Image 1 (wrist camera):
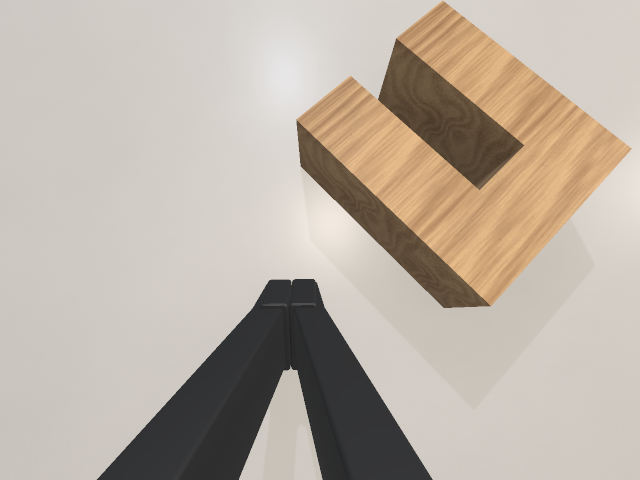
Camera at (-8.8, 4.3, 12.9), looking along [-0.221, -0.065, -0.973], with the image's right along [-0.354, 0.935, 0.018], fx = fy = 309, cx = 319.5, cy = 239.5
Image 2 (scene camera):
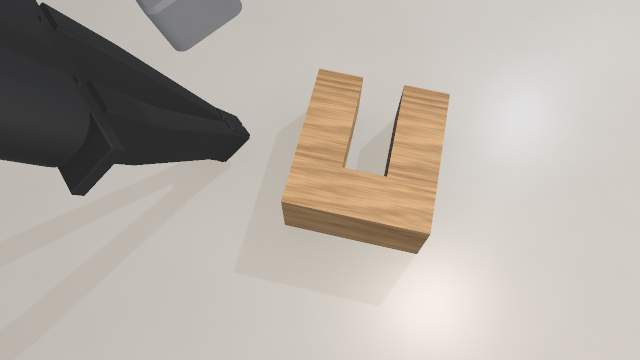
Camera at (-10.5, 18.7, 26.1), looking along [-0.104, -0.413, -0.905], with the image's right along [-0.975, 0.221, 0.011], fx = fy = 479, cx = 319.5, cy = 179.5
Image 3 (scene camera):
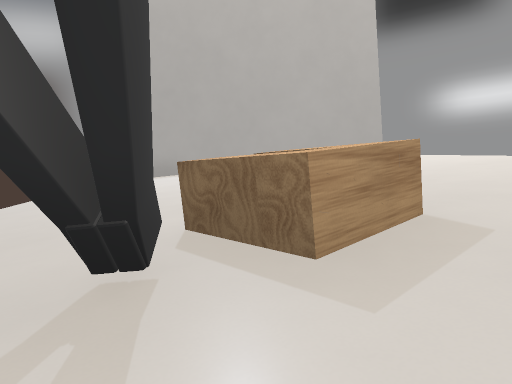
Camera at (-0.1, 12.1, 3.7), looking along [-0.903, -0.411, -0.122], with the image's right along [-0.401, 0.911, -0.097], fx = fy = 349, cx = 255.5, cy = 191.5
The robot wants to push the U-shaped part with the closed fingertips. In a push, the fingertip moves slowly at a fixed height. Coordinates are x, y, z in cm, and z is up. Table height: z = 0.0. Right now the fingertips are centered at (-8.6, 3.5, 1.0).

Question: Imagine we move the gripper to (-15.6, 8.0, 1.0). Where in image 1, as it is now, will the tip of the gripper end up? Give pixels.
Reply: (456, 186)

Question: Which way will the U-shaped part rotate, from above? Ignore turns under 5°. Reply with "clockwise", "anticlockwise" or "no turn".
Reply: anticlockwise
